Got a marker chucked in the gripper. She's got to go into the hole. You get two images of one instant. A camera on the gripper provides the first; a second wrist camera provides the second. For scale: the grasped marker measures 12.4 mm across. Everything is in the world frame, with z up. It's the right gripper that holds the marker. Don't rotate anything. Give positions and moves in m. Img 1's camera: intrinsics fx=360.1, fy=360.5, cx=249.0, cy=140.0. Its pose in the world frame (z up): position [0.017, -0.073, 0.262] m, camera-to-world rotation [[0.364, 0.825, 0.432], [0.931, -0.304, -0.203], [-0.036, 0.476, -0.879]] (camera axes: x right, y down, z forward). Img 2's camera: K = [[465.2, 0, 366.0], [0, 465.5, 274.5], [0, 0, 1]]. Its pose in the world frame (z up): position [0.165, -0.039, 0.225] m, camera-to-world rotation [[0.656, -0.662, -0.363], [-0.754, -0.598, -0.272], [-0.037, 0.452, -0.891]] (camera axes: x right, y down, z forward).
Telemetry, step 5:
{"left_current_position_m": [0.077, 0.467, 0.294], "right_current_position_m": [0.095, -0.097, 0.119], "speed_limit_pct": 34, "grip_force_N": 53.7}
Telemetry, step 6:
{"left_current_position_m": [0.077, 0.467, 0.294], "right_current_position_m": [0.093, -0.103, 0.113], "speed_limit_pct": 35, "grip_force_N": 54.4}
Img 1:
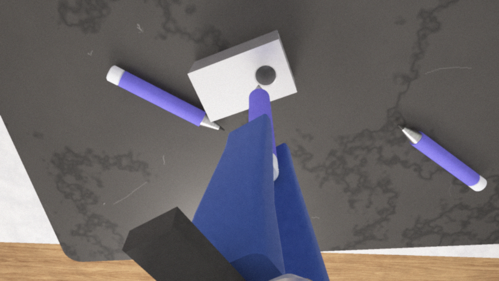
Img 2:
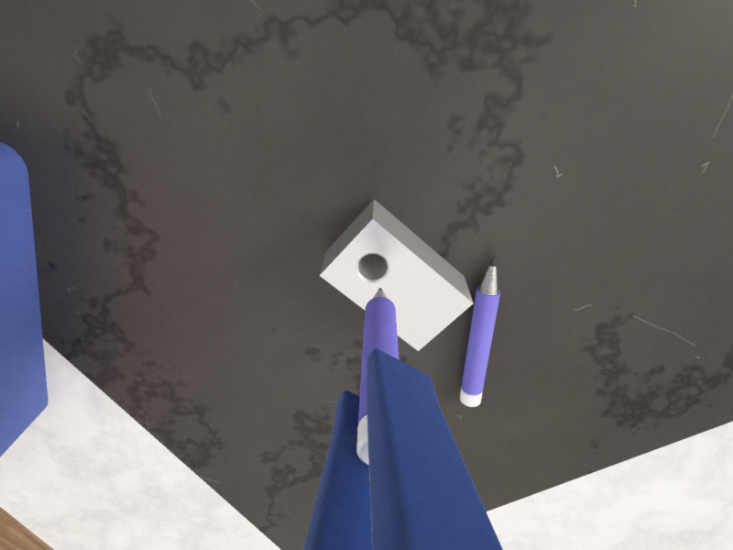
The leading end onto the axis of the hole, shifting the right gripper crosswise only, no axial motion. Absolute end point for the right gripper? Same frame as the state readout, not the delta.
[0.093, -0.098, 0.113]
